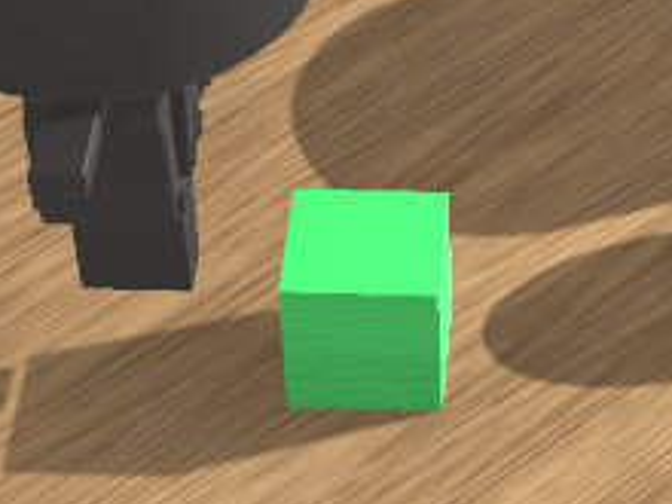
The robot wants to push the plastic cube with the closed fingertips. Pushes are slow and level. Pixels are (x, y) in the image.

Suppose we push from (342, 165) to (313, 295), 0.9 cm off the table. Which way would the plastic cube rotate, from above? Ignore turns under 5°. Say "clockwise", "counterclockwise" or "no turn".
counterclockwise
